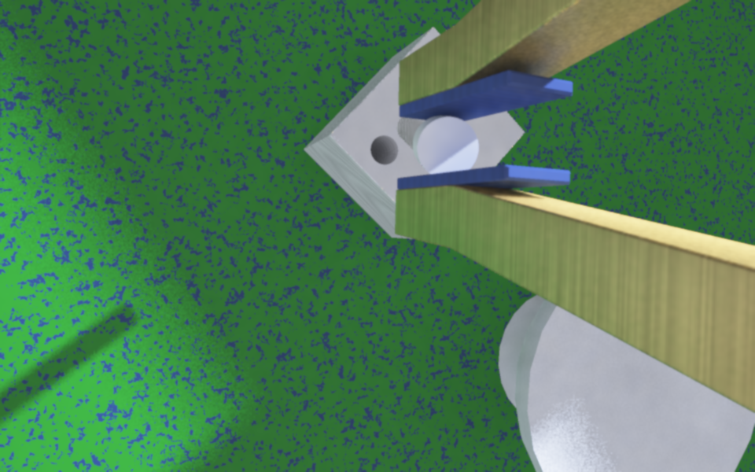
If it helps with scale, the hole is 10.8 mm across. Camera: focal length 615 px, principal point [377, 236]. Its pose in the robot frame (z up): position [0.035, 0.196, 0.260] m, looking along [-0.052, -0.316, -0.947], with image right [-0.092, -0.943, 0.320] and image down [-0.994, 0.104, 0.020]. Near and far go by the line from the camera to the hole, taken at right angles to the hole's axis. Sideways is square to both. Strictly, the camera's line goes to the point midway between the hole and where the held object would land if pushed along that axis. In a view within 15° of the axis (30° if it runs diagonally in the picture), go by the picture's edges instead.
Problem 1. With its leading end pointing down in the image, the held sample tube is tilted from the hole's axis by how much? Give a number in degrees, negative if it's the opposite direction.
-4

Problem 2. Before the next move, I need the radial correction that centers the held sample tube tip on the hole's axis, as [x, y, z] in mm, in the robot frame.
[-4.4, 0.7, 0.0]

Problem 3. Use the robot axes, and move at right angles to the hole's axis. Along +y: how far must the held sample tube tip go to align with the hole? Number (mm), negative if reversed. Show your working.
Move down in the image ≈ 4.0 mm, along [-0.96, -0.27, 0.00]
Move farther from the camera ≈ -1.8 mm, along [0.27, -0.96, 0.00]
y: 4.0 × -0.27 + -1.8 × -0.96 = 0.6 mm
Final answer: 0.6

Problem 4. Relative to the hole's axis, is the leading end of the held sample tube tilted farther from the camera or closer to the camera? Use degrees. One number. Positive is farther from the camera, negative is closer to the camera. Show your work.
Leading end at [410, 127]
50 mm back along its center line: [425, 136]
If it were straight, that would be at [484, 98]
The difference has a component of 61.6 px closer to the camera
At about 3.59 px/mm, that's 61.6 / 3.59 = 17.2 mm
Its rear end leans asin(17.2 / 50) = 20° that way, so its leading end points farther from the camera
Final answer: 20

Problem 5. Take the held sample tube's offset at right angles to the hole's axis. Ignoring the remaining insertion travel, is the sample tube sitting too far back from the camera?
Yes.

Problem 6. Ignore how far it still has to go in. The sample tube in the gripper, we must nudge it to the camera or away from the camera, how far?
To the camera, 1.8 mm.

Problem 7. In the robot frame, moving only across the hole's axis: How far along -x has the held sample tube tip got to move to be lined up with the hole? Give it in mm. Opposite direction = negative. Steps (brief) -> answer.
Move down in the image ≈ 4.0 mm, along [-0.96, -0.27, 0.00]
Move farther from the camera ≈ -1.8 mm, along [0.27, -0.96, 0.00]
x: 4.0 × -0.96 + -1.8 × 0.27 = -4.3 mm
Final answer: 4.3

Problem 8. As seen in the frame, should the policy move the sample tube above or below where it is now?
Below

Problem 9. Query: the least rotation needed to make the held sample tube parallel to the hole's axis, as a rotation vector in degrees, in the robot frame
[18, 9, 0]

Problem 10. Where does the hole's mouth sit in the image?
[384, 150]

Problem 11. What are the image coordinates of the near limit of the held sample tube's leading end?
[398, 132]

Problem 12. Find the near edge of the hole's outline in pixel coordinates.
[371, 154]

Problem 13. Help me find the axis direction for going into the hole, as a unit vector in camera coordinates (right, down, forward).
[-0.32, -0.02, 0.95]

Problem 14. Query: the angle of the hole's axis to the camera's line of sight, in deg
20°

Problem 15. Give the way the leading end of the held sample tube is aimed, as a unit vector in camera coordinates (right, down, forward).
[-0.02, -0.21, 0.98]

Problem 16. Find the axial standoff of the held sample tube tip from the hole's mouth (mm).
25.7 mm

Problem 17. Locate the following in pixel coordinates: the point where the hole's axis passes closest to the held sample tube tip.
[410, 141]

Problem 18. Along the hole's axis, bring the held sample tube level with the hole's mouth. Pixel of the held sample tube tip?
[385, 138]
